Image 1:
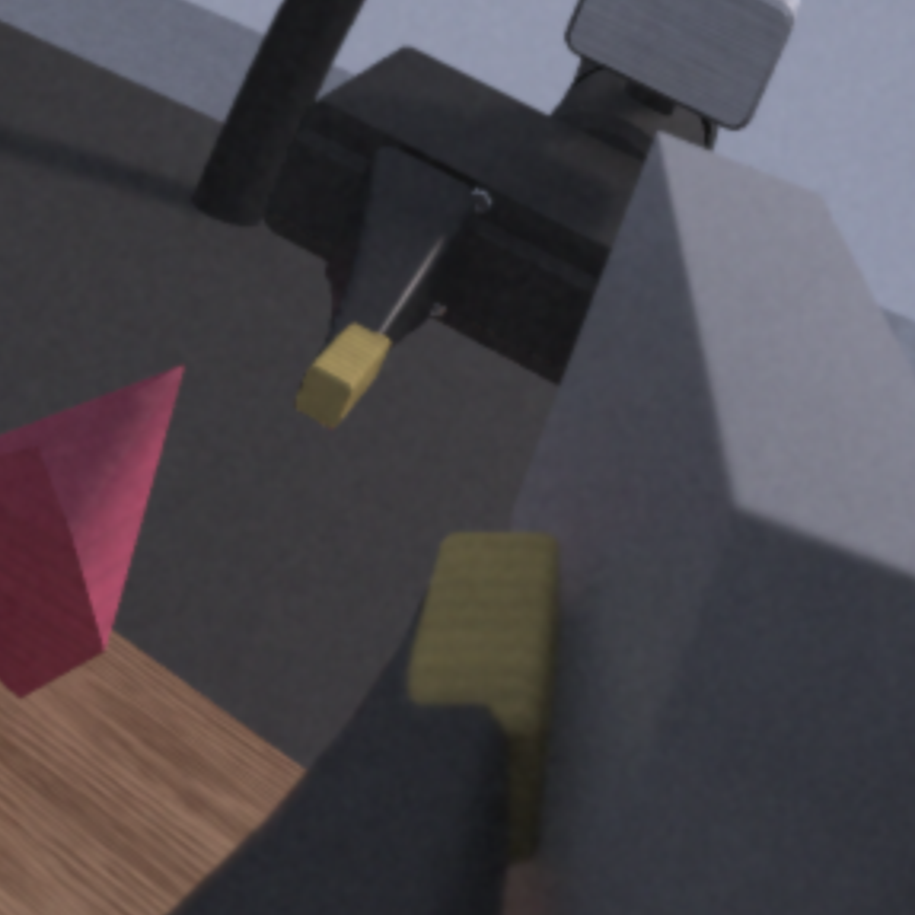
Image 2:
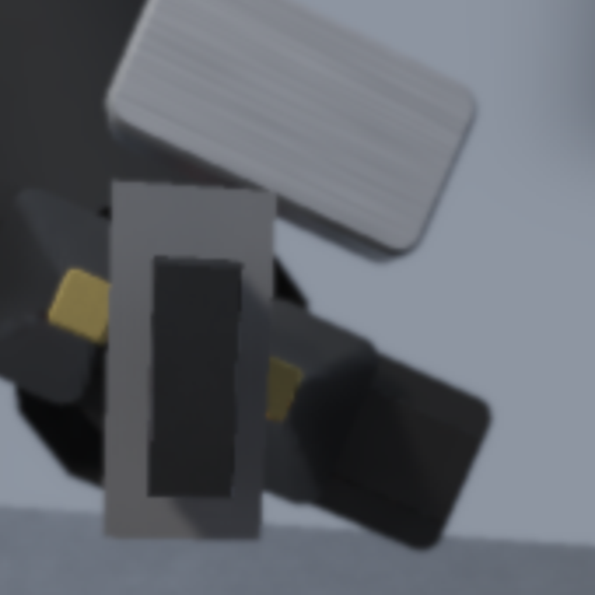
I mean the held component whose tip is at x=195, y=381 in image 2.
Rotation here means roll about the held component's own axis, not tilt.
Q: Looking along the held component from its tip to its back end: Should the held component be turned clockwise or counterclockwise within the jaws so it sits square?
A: clockwise
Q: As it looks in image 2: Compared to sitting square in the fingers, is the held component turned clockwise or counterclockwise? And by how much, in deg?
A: counterclockwise, 21°
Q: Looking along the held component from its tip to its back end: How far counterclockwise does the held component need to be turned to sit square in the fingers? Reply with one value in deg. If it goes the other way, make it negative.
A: -21
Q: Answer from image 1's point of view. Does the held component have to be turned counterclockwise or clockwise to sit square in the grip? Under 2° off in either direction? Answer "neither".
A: counterclockwise
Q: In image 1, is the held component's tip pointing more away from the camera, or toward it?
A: away
